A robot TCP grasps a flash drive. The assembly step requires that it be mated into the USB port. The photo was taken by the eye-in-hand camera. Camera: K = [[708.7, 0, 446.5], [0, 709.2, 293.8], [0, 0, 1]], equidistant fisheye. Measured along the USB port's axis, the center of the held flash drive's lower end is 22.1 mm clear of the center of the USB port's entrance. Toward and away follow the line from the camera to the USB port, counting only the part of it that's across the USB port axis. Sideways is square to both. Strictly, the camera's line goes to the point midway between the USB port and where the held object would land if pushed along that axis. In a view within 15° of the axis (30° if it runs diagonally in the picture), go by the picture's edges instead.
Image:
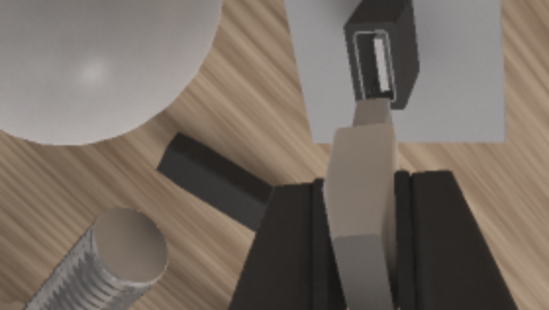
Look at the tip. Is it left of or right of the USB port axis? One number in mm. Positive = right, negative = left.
4.8
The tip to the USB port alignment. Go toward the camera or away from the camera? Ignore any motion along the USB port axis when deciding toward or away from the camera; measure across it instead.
Away
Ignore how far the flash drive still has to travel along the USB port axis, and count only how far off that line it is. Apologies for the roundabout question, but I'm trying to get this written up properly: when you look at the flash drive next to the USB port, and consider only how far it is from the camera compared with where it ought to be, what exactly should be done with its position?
Move it farther from the camera
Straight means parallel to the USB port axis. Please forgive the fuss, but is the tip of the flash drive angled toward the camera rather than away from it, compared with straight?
No
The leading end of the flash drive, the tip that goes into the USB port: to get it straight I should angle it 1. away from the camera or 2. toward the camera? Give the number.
2
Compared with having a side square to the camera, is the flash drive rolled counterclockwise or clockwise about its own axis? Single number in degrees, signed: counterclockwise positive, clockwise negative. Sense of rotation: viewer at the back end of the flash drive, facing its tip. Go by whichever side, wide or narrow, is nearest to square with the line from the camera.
13
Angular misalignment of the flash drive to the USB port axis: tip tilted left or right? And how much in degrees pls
8° left
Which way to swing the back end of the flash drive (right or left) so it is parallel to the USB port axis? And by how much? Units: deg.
8° left
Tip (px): (378, 136)
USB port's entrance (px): (375, 67)
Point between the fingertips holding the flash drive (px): (367, 193)
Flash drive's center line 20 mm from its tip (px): (369, 222)
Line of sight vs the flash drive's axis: 30°
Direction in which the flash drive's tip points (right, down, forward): [-0.03, -0.68, 0.74]
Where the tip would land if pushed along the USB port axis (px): (406, 68)
